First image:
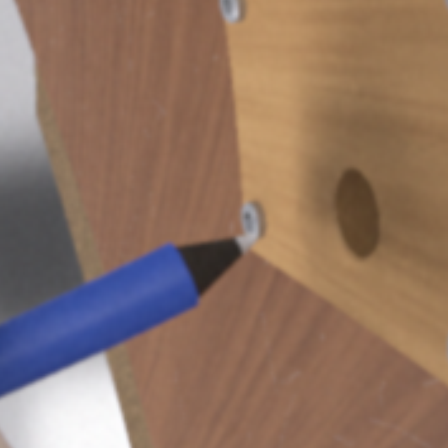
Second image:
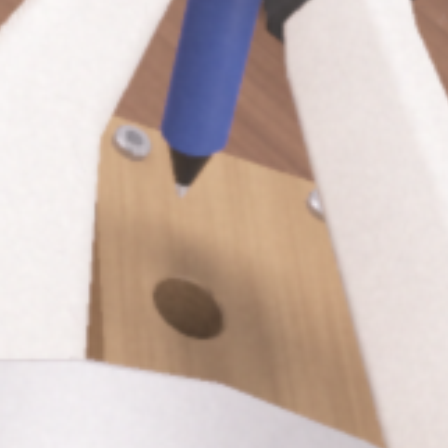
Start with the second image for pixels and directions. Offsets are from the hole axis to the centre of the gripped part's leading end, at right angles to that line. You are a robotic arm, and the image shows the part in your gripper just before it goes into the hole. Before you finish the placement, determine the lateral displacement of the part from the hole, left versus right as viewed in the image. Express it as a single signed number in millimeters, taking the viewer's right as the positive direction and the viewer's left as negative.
-9 mm
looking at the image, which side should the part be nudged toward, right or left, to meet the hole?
right
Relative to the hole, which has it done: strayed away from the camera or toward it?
away
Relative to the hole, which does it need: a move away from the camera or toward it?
toward
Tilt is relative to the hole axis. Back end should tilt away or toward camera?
away
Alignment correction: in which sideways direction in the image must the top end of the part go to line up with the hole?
Right
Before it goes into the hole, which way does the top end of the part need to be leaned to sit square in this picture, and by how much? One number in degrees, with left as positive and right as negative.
-17°
